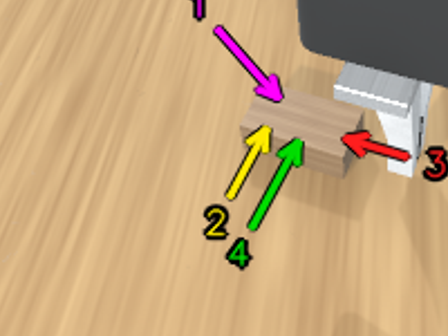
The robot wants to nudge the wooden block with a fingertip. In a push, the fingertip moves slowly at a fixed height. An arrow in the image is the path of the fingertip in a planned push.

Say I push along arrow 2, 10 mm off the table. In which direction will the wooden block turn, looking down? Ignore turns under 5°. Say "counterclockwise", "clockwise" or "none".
clockwise
